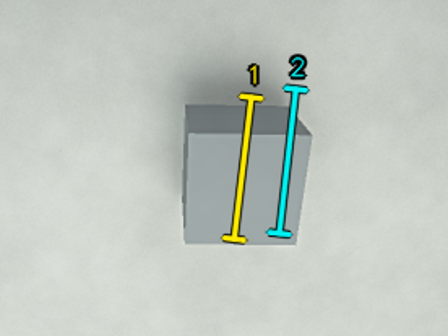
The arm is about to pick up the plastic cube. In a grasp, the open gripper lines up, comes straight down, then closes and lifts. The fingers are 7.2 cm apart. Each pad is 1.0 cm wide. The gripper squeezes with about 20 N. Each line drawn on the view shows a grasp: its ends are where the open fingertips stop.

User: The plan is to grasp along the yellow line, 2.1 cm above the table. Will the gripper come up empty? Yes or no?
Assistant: No
